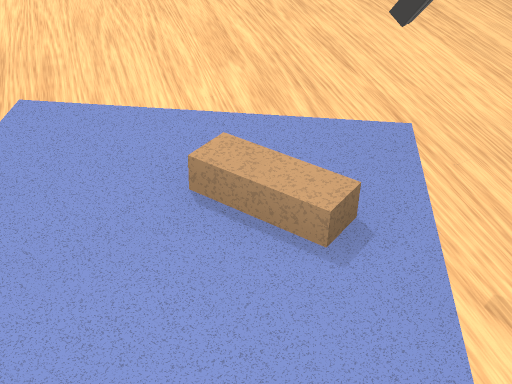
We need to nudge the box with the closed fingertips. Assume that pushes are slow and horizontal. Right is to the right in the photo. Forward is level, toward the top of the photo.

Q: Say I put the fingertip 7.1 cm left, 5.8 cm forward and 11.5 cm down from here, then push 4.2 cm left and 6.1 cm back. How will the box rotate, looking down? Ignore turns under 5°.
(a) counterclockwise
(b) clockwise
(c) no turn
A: a
